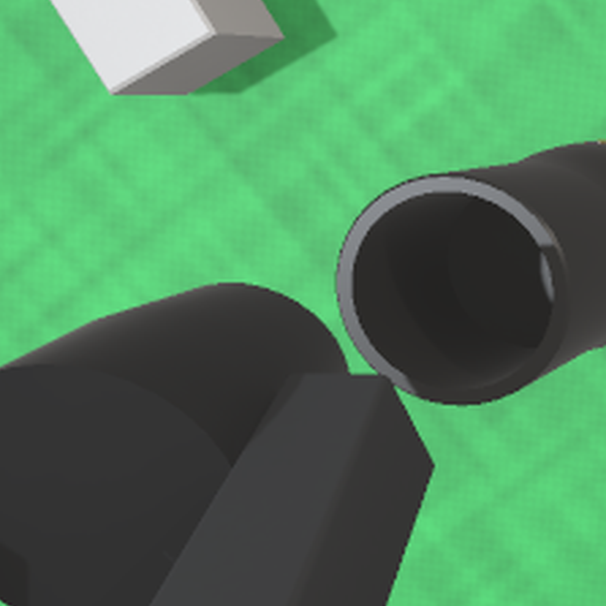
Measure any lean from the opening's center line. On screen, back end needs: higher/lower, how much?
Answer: Higher, 13°
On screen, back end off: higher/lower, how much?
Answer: Lower, 13°
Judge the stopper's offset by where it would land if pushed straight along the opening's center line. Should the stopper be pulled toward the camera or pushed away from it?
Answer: pulled
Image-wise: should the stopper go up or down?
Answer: Up
